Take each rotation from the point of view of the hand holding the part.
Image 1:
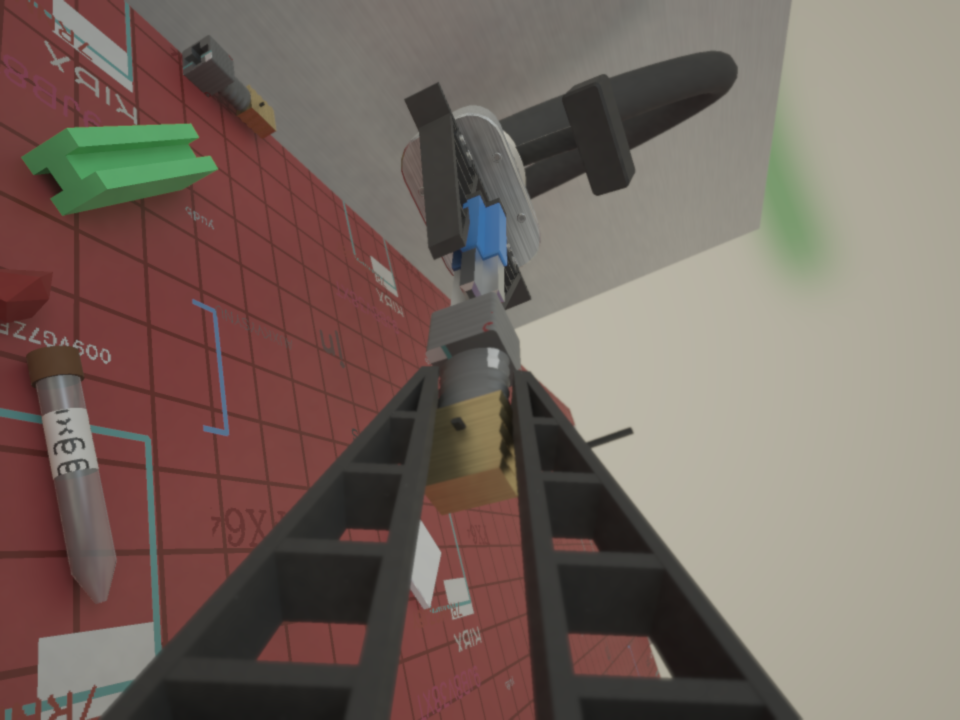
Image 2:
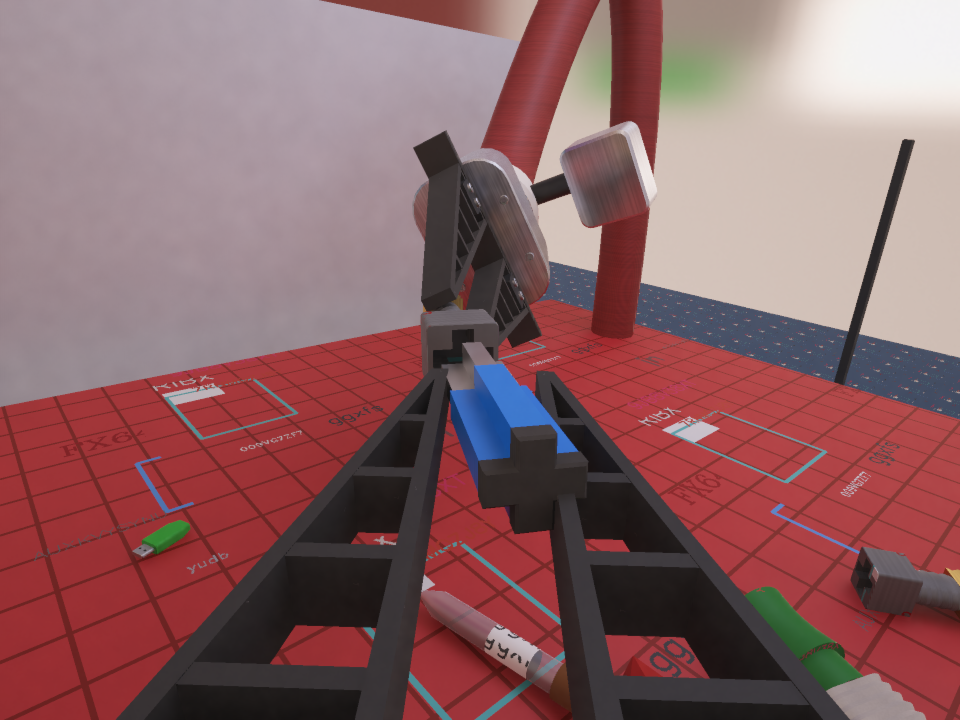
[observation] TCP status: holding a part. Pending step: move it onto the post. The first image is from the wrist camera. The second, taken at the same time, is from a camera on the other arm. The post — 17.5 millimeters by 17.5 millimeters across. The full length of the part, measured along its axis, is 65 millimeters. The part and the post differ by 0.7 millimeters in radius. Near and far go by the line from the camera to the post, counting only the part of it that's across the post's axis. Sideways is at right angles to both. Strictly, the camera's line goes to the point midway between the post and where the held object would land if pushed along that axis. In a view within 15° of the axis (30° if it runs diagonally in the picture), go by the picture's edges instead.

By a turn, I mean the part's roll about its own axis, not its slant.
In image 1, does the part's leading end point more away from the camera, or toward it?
Away
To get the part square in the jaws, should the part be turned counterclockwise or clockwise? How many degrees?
26 degrees clockwise
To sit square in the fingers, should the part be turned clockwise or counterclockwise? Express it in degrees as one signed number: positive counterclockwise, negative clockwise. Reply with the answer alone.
-26
